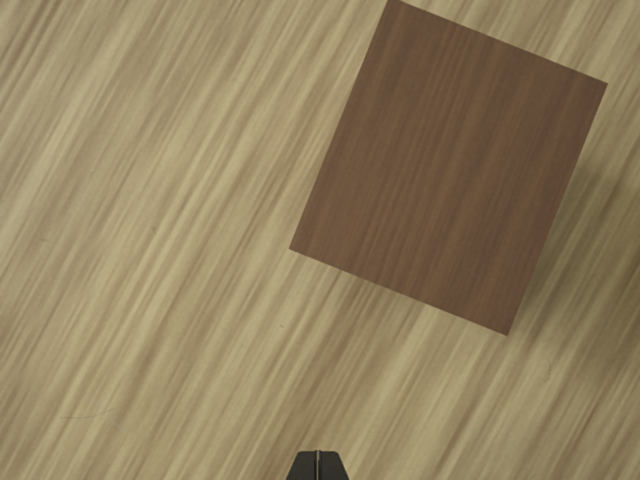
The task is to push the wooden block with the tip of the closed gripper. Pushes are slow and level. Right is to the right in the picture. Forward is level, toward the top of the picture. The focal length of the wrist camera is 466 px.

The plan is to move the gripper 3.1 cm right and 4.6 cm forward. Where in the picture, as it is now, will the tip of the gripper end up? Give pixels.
(438, 279)

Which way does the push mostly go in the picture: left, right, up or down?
up

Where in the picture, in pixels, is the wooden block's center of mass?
(421, 181)

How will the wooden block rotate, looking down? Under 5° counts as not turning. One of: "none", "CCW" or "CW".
CCW

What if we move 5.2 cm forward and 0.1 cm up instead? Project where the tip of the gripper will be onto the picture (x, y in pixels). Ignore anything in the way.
(317, 256)

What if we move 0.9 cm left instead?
(282, 456)

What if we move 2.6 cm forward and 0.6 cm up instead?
(317, 359)
